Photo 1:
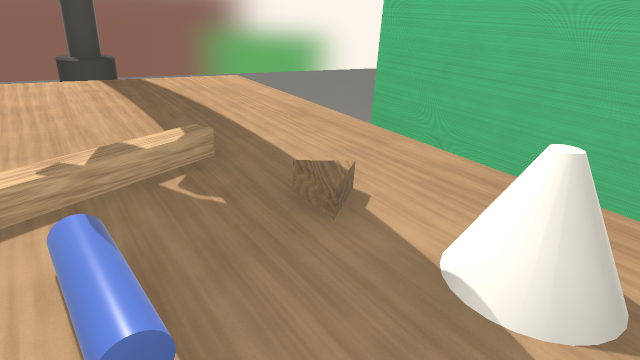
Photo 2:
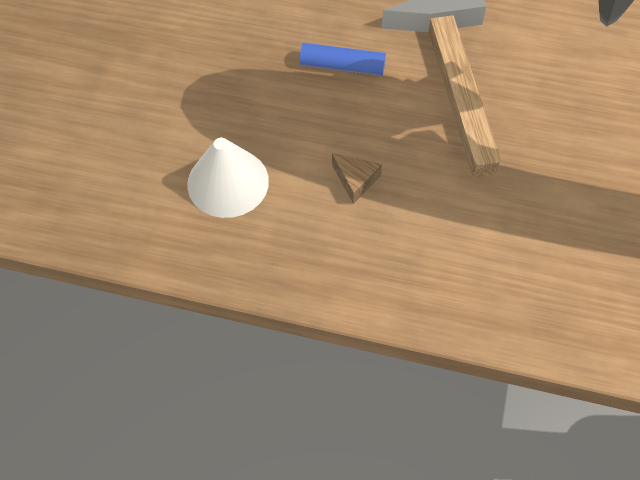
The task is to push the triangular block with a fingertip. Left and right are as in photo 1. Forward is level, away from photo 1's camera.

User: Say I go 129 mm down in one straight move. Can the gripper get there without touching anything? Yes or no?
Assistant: Yes
